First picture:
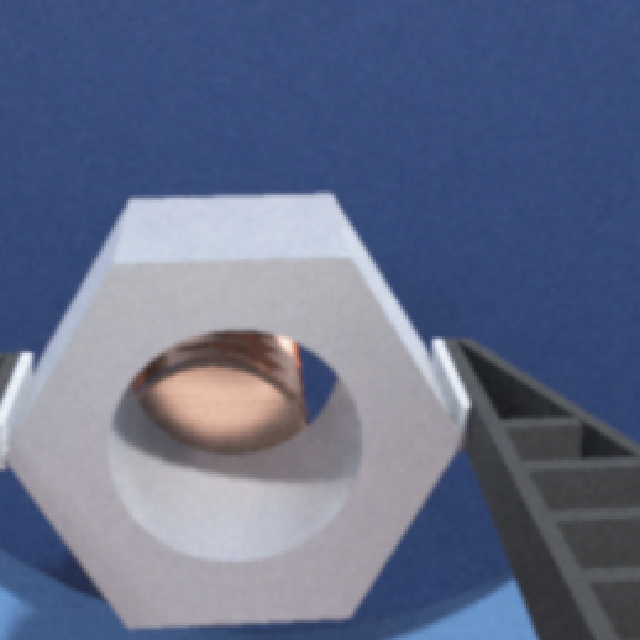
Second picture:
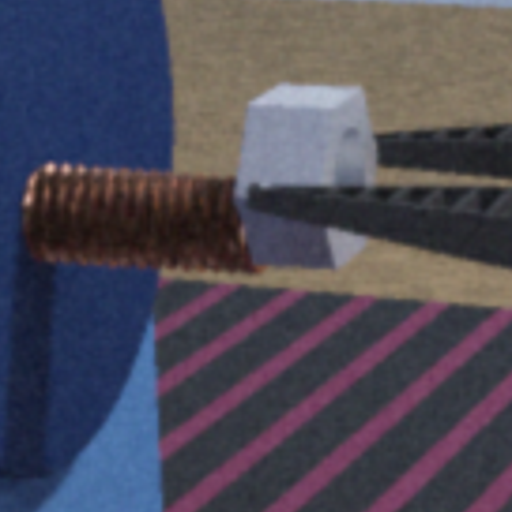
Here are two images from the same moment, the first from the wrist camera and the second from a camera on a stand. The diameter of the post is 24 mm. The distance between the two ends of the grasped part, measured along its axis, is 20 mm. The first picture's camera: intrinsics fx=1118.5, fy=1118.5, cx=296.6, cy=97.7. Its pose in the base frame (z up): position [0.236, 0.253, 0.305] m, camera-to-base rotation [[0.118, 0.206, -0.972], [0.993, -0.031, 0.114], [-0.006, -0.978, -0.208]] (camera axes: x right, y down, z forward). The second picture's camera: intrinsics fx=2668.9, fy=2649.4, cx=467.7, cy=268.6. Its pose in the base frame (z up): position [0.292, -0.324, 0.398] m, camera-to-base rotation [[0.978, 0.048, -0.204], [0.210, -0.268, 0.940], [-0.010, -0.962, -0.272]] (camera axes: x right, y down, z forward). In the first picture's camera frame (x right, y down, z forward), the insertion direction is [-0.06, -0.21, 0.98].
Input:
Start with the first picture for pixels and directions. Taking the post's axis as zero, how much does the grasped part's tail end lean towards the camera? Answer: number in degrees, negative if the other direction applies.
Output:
0

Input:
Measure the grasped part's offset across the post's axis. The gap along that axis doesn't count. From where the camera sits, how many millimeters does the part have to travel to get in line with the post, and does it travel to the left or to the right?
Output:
2.5 mm, to the left

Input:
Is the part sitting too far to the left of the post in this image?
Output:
No

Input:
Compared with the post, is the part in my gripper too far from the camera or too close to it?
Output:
It's too close to the camera.
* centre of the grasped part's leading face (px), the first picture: (234, 357)
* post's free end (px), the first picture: (212, 453)
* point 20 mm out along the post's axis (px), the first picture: (209, 557)
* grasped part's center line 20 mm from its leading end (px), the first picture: (236, 446)
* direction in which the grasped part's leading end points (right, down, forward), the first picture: [-0.06, -0.21, 0.98]
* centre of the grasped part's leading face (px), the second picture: (266, 174)
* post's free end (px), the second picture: (263, 226)
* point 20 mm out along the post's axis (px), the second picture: (344, 231)
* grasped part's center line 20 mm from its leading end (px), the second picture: (347, 178)
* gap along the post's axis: 0.1 mm
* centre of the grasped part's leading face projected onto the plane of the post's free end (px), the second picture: (265, 173)
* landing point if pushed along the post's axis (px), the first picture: (234, 356)
